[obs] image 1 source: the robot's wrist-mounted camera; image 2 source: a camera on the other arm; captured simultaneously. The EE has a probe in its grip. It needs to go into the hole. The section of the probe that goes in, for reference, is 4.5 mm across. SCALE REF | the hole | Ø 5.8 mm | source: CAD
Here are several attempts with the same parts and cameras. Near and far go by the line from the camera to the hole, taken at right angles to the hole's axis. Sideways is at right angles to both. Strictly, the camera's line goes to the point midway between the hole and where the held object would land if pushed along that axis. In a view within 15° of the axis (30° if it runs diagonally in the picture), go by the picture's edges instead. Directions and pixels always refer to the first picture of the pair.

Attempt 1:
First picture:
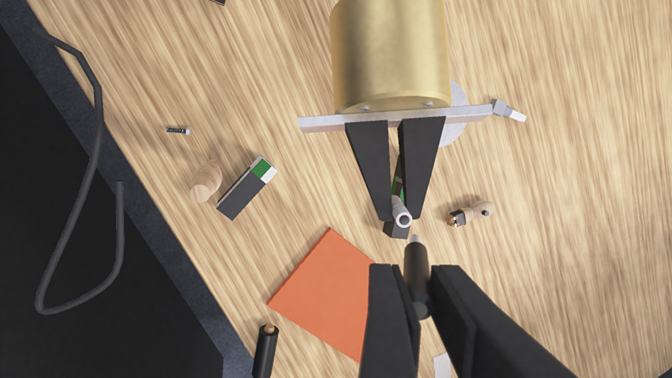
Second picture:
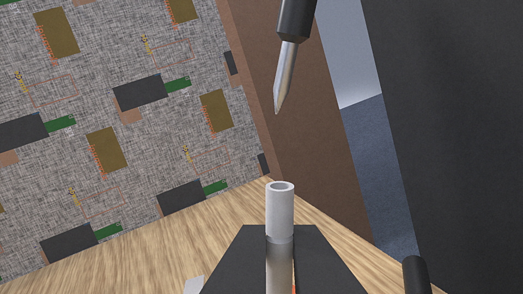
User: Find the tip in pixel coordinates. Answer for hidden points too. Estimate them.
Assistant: (414, 234)
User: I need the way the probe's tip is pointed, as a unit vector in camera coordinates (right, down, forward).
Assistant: [0.21, -0.21, 0.96]
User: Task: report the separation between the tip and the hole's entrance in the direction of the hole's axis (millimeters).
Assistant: 21.3 mm

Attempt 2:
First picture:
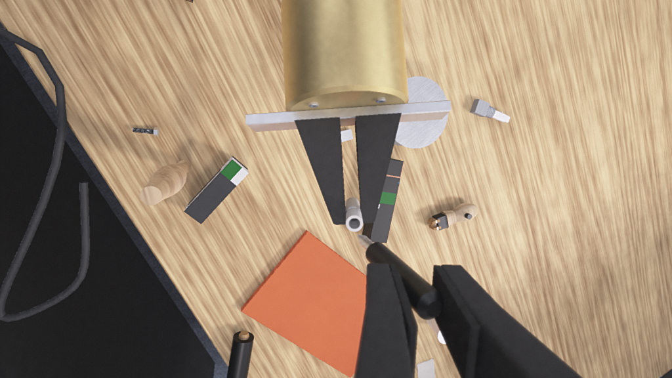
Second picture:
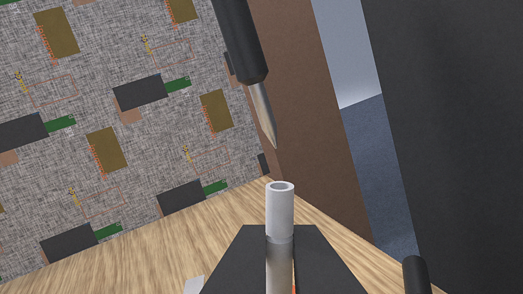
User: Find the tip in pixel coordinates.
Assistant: (357, 235)
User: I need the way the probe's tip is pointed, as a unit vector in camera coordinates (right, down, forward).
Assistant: [-0.28, -0.20, 0.94]
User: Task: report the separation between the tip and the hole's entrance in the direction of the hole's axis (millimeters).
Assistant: 10.9 mm

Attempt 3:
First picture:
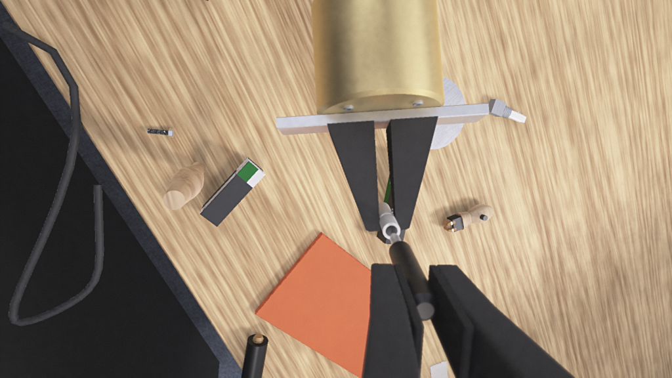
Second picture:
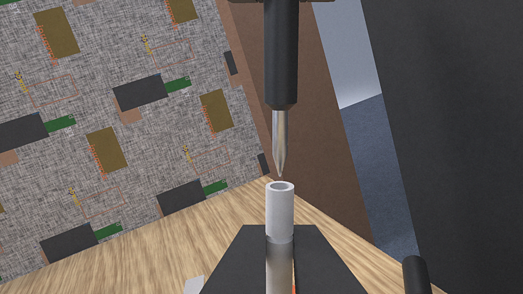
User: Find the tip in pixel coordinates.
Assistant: (392, 233)
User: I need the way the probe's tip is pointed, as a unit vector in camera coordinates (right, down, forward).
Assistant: [0.02, -0.22, 0.98]
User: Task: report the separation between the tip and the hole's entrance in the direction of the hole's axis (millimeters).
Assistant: 3.0 mm
